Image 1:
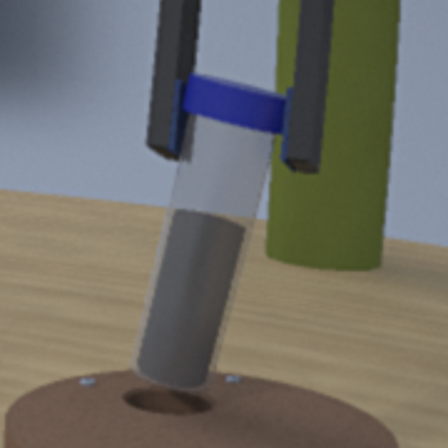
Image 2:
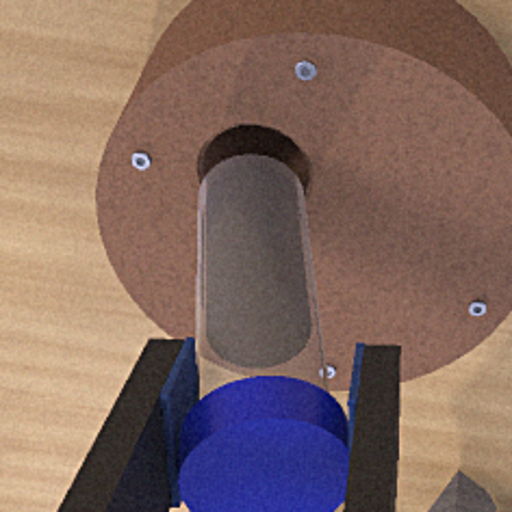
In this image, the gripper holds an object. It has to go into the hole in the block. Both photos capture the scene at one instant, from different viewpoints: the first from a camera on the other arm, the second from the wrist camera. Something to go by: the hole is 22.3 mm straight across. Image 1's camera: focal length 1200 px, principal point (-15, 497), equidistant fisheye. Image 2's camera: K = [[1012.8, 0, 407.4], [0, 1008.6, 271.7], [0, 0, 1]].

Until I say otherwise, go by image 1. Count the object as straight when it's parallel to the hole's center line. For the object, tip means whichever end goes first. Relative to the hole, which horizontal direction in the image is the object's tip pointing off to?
Left

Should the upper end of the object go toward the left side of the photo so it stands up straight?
Yes

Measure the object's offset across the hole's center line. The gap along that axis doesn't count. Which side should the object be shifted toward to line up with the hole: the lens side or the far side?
the far side

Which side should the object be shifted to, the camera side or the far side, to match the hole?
The far side, 1.5 mm.

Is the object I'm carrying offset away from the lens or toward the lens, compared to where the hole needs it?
It's offset toward the lens.
